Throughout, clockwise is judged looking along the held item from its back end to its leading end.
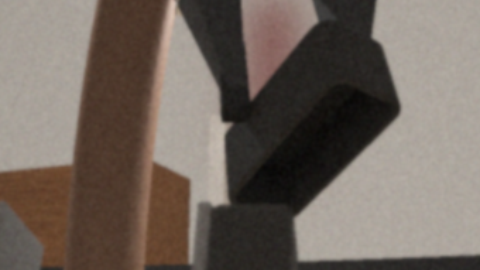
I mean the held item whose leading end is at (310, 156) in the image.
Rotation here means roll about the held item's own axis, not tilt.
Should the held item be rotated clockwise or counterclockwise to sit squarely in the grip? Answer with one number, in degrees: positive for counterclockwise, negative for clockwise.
-25.5
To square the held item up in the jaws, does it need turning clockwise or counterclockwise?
clockwise
